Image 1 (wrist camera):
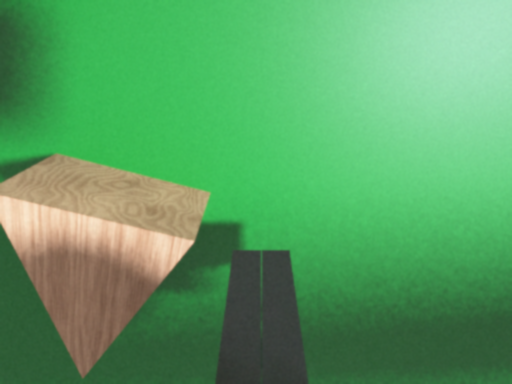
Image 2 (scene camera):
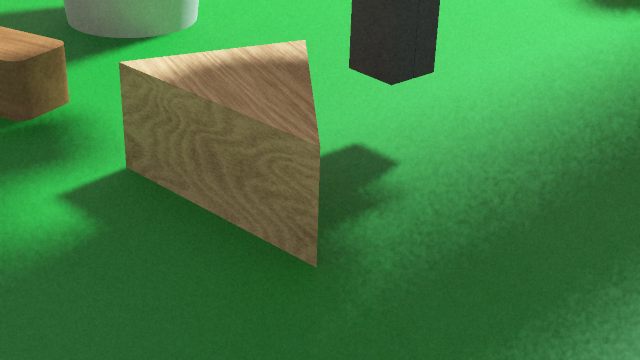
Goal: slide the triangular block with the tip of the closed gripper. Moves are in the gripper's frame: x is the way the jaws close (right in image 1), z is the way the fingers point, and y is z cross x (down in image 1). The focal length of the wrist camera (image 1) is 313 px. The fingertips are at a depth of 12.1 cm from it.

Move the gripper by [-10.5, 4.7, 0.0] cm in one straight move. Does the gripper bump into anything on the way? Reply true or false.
true

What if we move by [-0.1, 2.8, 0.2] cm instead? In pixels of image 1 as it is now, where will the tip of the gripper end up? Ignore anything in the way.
[258, 320]
